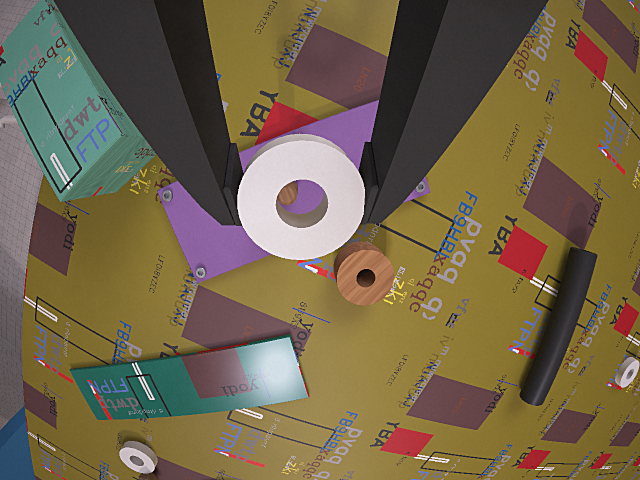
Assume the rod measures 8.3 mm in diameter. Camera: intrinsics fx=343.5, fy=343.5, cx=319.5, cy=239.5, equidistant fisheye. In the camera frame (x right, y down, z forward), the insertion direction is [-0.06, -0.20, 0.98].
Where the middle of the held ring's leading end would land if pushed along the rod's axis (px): (300, 184)
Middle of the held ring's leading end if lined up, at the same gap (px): (280, 206)
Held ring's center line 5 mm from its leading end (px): (301, 198)
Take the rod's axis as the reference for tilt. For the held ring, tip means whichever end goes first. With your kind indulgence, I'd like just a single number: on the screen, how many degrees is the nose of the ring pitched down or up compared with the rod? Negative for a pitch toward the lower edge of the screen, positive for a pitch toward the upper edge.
+16.7°
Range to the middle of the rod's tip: 13.8 cm
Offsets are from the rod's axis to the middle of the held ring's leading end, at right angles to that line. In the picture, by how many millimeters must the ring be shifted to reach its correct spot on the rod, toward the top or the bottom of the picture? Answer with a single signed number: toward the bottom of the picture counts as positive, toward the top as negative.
+4.0 mm
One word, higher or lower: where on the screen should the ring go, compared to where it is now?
lower
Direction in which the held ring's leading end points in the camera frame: [-0.11, -0.47, 0.87]
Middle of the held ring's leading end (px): (300, 191)
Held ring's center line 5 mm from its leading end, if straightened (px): (300, 193)
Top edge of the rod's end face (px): (286, 187)
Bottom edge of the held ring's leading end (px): (299, 243)
